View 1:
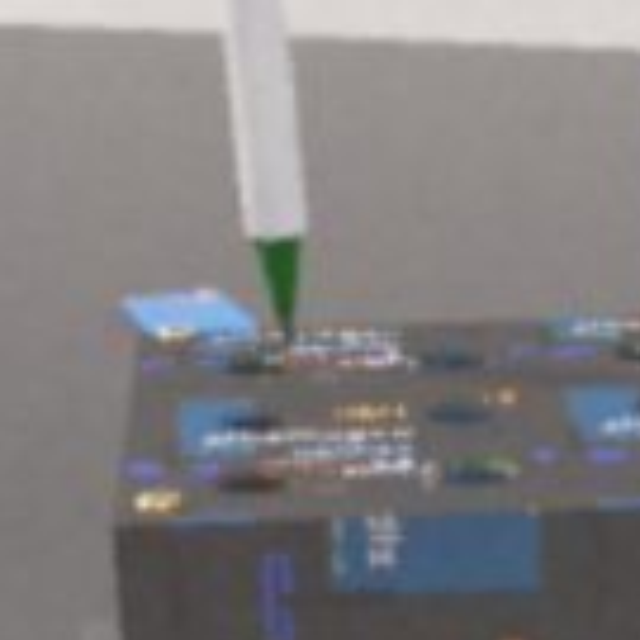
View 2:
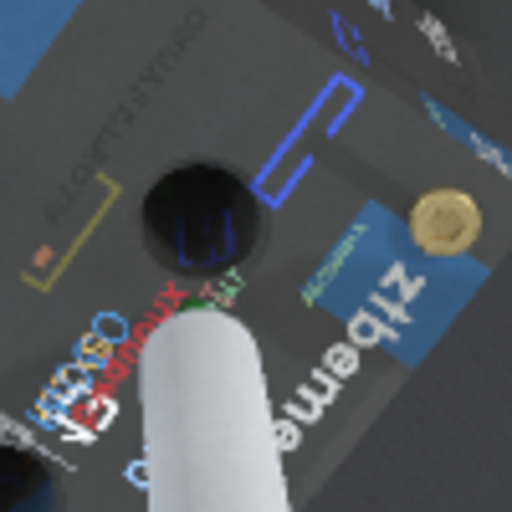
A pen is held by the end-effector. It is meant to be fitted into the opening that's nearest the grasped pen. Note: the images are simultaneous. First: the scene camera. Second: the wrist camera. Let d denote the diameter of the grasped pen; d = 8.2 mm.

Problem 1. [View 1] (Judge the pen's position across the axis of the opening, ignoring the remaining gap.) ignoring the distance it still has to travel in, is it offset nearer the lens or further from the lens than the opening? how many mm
further from the lens, 2 mm

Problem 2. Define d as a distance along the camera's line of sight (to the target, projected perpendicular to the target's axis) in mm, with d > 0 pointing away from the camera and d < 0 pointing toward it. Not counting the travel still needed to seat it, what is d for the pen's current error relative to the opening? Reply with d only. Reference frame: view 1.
2

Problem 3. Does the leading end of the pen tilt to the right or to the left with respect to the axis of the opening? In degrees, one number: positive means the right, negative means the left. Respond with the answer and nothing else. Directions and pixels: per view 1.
+3

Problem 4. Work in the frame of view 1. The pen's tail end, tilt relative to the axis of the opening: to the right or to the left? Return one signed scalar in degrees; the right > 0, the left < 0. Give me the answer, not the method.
-3

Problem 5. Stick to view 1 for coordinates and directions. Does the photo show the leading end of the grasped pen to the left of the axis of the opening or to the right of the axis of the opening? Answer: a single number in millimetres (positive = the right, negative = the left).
+5

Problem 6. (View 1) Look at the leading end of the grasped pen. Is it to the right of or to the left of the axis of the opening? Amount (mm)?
5 mm right

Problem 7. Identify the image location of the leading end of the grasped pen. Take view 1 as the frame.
(288,346)

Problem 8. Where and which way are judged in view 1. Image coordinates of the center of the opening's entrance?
(255,365)

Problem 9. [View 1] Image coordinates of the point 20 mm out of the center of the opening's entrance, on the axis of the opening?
(247,220)

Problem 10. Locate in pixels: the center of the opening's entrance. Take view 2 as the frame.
(199,226)

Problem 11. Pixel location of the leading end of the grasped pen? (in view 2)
(190,300)

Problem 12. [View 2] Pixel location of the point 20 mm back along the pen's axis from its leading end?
(202,383)

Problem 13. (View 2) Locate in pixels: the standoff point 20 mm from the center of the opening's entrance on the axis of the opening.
(208,317)

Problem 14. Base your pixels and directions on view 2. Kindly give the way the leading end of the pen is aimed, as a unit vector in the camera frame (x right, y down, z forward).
[-0.06, -0.45, 0.89]

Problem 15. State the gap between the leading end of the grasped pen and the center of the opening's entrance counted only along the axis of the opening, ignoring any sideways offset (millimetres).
2

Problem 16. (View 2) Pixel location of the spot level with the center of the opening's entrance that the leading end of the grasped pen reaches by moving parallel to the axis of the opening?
(190,291)

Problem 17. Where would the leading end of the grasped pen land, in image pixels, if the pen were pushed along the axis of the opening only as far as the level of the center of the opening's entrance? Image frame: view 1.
(289,359)

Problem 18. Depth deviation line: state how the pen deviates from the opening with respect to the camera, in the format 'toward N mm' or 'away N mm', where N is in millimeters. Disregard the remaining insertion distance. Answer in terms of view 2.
away 5 mm

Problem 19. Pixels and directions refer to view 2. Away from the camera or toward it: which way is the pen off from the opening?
away
